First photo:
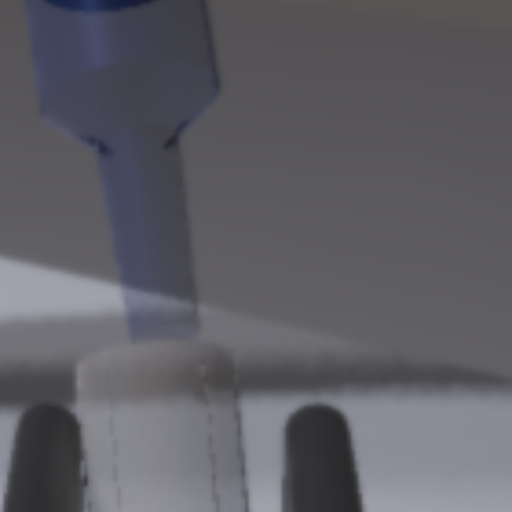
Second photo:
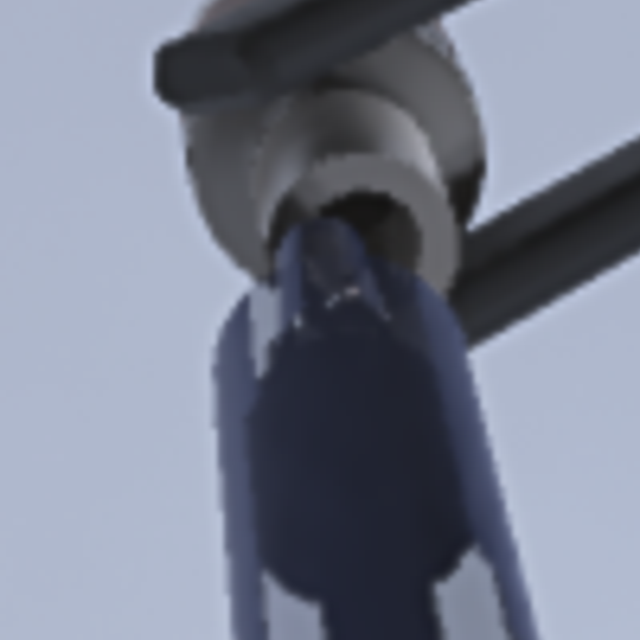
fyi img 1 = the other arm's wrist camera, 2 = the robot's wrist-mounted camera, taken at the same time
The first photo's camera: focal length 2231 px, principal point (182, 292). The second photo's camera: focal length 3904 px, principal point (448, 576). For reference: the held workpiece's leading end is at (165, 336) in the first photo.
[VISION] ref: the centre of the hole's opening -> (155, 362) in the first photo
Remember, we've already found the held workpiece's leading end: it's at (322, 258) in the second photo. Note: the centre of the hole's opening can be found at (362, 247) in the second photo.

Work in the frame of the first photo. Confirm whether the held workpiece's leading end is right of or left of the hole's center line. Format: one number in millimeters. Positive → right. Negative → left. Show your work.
Tip at (165, 336), hole at (155, 362)
Gap along the axis ≈ 2.3 mm
Pushed straight in, it lands at (168, 370)
Its miss has a component of 12.2 px right
Scale that way ≈ 16.09 px/mm
Offset = 12.2 / 16.09 = 0.8 mm
Answer: 0.8
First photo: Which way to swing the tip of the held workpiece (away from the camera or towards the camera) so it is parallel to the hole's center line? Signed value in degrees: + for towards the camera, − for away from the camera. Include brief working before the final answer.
Tip at (165, 336)
20 mm back along its center line: (123, 50)
If it were straight, that would be at (141, 44)
The difference has a component of 3.9 px away from the camera
At about 6.15 px/mm, that's 3.9 / 6.15 = 0.6 mm
Its tail end leans asin(0.6 / 20) = 2° that way, so its tip points towards the camera
Answer: -2
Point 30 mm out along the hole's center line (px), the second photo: (412, 424)
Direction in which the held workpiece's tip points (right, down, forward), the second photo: [-0.08, -0.40, 0.91]
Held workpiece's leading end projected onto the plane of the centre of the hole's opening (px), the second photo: (319, 247)
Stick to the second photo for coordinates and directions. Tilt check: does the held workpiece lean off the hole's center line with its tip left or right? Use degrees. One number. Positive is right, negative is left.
2
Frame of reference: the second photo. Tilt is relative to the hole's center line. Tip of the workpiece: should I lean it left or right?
Left.
